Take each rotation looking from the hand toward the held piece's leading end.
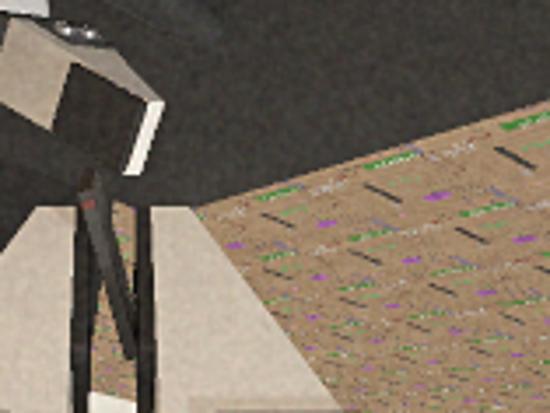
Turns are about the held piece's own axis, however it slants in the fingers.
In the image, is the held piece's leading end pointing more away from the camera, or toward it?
Away
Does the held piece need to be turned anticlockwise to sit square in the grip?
No
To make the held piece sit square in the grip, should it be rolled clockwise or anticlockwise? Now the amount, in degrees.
Clockwise, 16 deg
